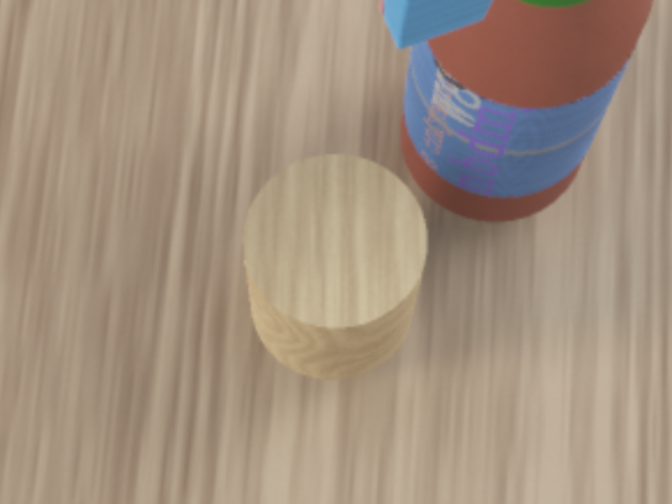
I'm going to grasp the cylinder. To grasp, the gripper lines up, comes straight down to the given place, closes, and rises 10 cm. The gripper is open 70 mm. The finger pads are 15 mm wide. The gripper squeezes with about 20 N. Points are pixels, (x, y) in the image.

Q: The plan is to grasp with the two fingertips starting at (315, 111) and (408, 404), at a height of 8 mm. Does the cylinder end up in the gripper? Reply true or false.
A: true
